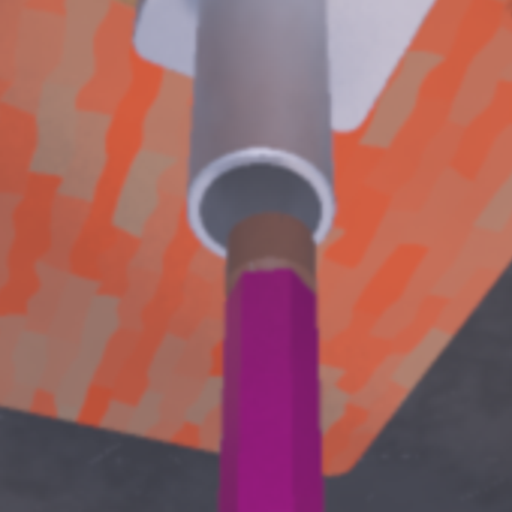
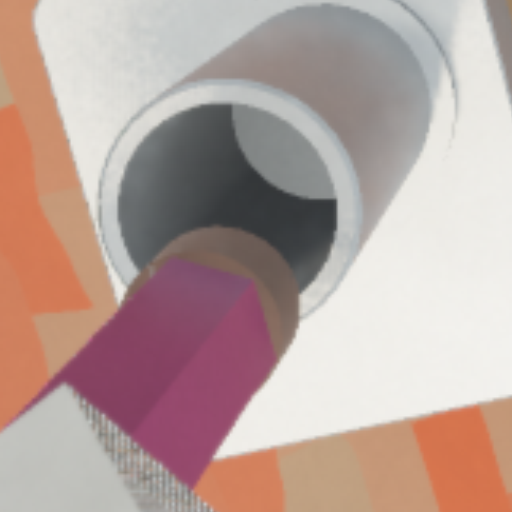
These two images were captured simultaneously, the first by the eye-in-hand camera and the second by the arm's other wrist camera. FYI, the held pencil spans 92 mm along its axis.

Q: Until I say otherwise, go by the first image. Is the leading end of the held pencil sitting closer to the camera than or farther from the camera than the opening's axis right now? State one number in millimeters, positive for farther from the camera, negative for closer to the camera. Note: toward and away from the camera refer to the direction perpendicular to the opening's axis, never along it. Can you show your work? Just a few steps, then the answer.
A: The first image: leading end at (270,241), opening at (260,213)
The second image: leading end at (223,301), opening at (226,212)
Let g be the gap along the axis, d the offset away from the first image's camera, and s the offset to the right in the first image
s ≈ 1.2 mm
In the first image it looks 3.2 mm out along the axis: 0.67 g + 0.74 d = 3.2
In the second image it looks 4.0 mm across the axis (right is positive): -0.99 d - 0.15 s = 4.0
Solving: g = 9.4 mm, d = -4.2 mm
Answer: -4.2

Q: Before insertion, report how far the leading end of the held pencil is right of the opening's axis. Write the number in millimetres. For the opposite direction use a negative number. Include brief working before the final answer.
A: Leading end at (270,241), opening at (260,213)
Gap along the axis ≈ 9.4 mm
Pushed straight in, it lands at (270,186)
Its miss has a component of 10.0 px right
Scale that way ≈ 7.99 px/mm
Offset = 10.0 / 7.99 = 1.3 mm
Answer: 1.3
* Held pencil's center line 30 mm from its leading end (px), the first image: (270,446)
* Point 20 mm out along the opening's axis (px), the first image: (260,332)
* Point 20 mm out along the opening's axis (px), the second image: (163,278)
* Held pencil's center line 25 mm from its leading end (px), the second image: (137,408)
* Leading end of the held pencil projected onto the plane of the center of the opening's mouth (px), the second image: (249,269)

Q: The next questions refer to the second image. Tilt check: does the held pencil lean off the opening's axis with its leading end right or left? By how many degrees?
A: 0 deg

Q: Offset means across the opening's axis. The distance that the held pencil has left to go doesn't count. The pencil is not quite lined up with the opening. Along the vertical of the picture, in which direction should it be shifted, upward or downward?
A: Upward

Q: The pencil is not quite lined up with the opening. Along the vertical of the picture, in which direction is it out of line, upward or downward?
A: Downward
